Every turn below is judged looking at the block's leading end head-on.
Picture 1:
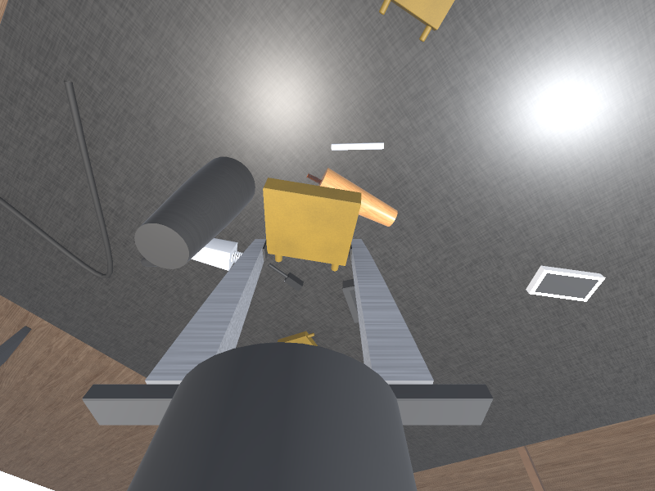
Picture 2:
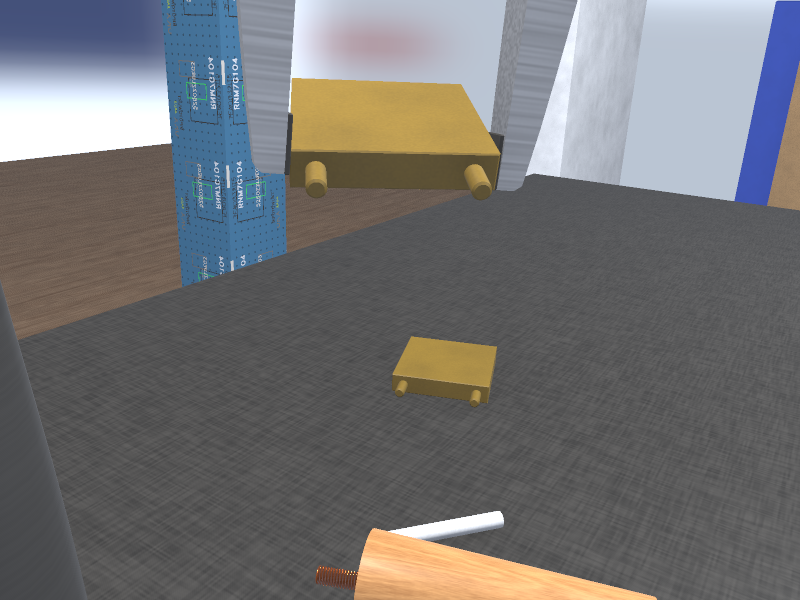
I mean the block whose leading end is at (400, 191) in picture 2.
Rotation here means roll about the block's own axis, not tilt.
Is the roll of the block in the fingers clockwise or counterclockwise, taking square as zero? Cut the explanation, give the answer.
counterclockwise
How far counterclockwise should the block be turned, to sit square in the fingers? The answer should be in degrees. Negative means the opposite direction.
-7
